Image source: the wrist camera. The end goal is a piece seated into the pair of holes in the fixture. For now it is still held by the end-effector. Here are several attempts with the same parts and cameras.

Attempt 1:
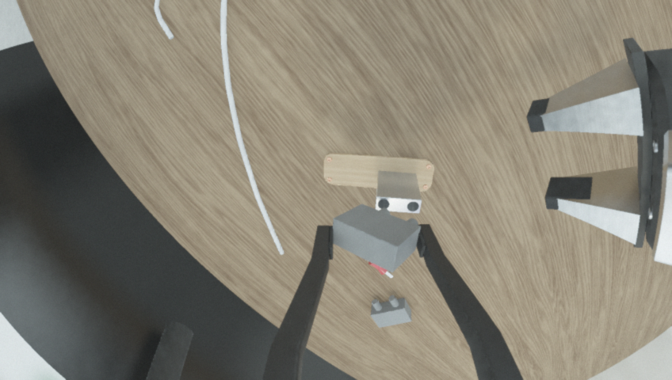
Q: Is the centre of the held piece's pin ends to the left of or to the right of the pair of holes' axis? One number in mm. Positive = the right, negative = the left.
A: 0

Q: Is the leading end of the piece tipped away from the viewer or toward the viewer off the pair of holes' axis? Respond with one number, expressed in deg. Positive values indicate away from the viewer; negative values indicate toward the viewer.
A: +15

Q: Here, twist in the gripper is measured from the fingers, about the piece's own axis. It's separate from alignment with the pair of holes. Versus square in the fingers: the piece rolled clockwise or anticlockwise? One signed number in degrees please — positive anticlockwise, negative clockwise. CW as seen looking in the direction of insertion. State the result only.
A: -5
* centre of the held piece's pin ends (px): (398, 218)
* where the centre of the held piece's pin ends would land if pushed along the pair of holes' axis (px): (398, 205)
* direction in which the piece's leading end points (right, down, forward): [0.64, -0.25, 0.73]
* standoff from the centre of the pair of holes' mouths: 17 mm

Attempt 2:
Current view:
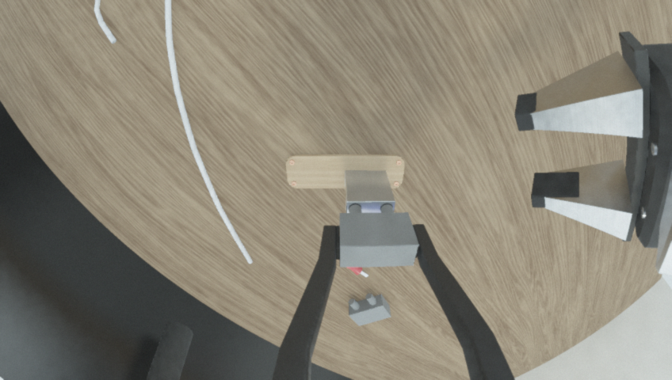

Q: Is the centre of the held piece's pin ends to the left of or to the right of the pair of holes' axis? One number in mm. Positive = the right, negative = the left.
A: 0

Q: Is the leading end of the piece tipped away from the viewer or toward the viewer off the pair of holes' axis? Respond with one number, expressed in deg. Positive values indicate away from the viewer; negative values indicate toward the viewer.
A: 0

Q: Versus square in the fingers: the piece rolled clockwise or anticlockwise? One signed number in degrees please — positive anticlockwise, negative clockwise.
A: 0
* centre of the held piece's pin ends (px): (371, 209)
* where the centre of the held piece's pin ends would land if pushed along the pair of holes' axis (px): (370, 208)
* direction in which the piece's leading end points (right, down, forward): [0.00, -0.54, 0.84]
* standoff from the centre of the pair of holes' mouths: 1 mm

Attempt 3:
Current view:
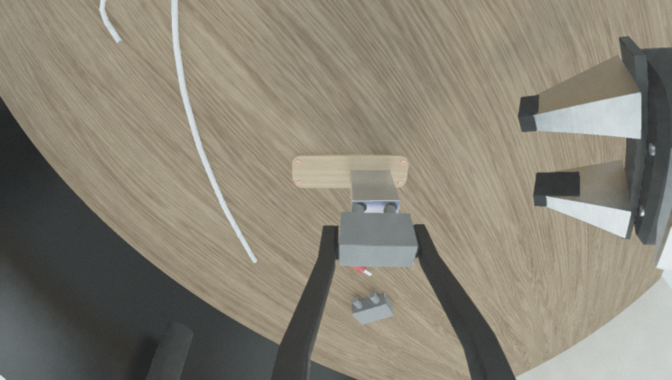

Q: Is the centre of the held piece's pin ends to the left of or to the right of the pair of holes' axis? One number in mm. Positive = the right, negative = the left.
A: -2

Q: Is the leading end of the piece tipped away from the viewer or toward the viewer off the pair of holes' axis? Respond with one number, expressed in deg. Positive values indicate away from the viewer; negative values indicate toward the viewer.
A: +1

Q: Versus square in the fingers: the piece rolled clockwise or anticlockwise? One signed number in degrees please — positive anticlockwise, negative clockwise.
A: 0
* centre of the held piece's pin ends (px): (373, 209)
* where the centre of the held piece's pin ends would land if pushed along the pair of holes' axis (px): (372, 206)
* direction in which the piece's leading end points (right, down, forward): [0.05, -0.54, 0.84]
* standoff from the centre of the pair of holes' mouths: 4 mm

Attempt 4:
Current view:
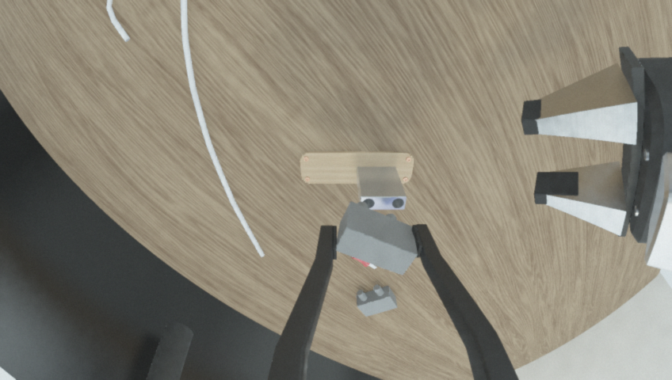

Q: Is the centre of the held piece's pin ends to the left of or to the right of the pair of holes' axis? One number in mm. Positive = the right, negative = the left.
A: -6

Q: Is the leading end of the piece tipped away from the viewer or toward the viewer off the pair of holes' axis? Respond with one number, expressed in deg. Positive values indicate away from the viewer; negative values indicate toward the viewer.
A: +10

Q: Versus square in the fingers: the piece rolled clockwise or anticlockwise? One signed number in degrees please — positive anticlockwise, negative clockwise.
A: -22
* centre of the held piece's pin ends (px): (376, 212)
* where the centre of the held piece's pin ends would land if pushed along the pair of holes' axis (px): (374, 203)
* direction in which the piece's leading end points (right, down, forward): [0.12, -0.43, 0.90]
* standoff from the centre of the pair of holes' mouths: 11 mm

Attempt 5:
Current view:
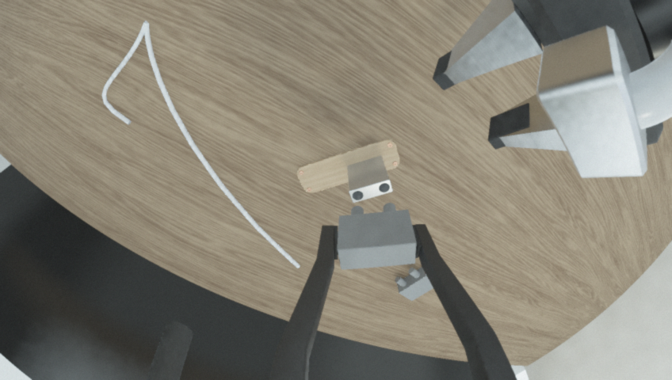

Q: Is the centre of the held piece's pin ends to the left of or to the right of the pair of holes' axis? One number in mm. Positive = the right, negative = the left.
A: -1

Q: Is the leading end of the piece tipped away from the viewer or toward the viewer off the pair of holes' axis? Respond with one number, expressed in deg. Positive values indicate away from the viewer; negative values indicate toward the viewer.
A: 0

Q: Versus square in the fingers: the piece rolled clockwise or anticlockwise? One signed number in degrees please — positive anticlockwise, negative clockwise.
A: +8
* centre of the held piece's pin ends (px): (373, 208)
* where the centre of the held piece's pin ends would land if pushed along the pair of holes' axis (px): (368, 184)
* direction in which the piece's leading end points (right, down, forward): [0.05, -0.55, 0.83]
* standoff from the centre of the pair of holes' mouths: 32 mm

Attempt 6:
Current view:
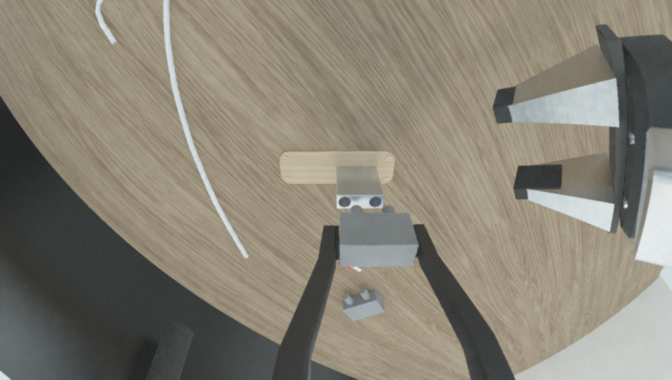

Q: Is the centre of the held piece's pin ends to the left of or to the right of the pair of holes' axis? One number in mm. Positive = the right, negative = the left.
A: +8

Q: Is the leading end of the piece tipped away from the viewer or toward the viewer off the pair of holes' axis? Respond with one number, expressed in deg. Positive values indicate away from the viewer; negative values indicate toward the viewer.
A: +1

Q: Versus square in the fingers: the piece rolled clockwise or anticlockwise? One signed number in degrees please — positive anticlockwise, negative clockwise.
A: 0
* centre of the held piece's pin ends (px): (372, 209)
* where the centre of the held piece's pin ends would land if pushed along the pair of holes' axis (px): (370, 202)
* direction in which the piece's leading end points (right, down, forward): [0.03, -0.53, 0.85]
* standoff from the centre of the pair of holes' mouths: 9 mm

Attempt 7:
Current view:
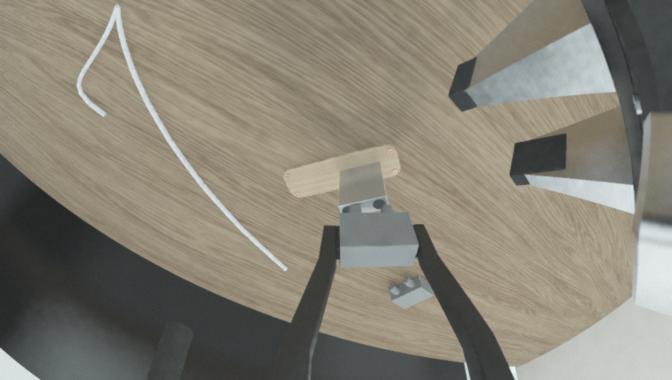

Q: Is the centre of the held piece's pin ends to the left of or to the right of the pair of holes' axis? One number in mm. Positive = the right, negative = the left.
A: +5

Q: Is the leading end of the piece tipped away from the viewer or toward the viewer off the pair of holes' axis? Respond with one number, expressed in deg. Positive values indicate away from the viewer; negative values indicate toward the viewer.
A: +4

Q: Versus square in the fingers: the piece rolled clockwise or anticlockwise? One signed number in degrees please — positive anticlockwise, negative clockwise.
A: 0
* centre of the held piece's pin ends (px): (371, 209)
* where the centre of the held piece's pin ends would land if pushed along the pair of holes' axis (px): (370, 208)
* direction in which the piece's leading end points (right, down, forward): [0.00, -0.54, 0.84]
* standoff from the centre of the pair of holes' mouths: 1 mm

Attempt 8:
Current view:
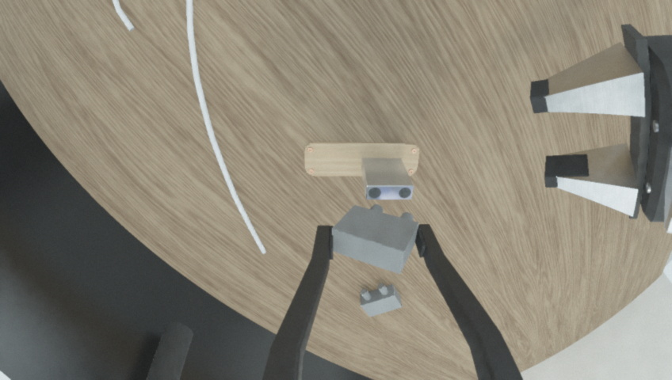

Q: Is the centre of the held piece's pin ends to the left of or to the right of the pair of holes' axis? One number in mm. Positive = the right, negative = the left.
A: -2

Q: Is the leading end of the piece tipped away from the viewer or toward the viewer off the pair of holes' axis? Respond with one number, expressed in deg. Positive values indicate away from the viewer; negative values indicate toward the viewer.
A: +14

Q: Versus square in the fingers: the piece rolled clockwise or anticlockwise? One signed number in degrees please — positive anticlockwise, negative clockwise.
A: 0
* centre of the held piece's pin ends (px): (392, 213)
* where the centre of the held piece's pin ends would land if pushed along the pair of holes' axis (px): (389, 202)
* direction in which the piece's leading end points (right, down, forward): [0.49, -0.42, 0.77]
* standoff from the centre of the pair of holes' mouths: 13 mm
